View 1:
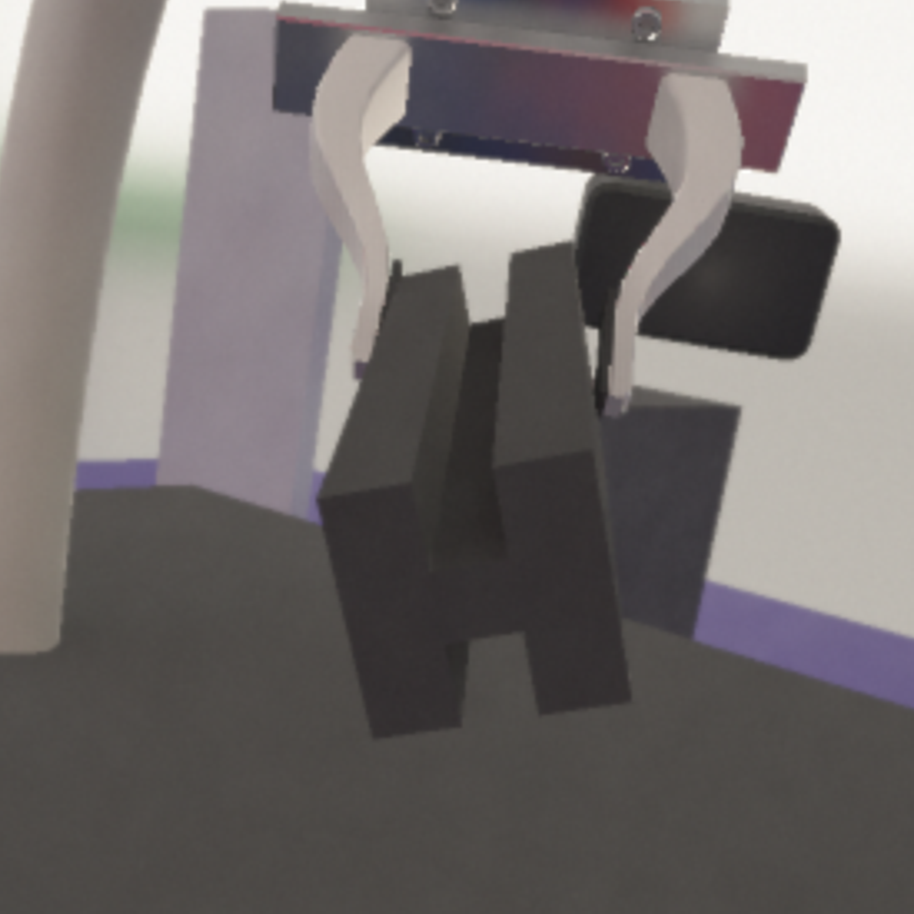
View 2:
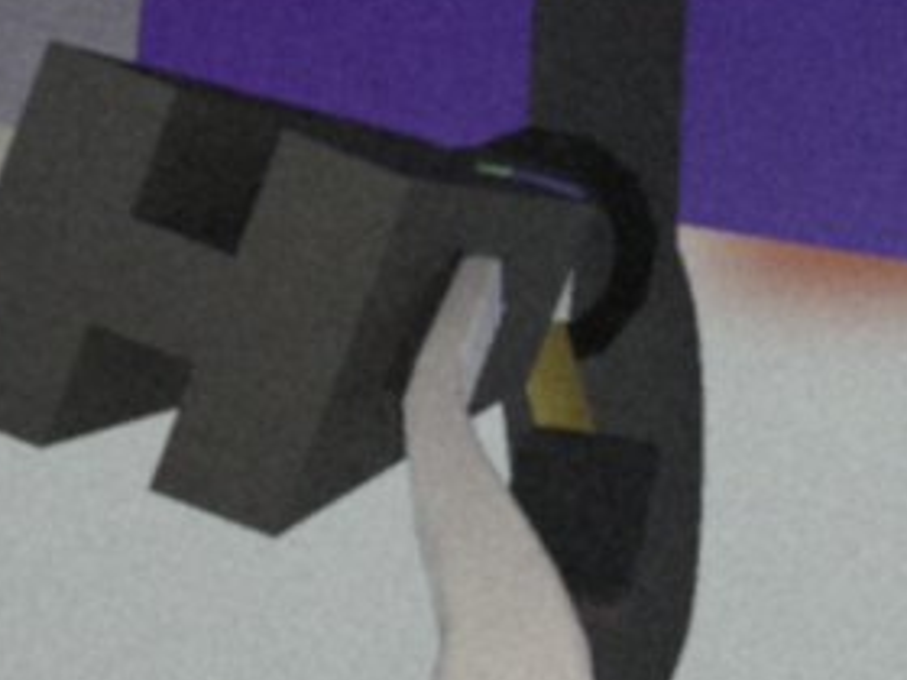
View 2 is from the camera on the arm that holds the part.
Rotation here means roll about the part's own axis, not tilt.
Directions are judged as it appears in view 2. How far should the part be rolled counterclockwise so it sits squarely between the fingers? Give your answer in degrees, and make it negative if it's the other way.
19
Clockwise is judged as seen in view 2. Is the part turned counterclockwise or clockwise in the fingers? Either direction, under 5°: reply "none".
Clockwise
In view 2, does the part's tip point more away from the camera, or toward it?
Away
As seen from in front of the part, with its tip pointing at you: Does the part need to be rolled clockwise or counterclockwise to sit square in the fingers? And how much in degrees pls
Clockwise, 19°
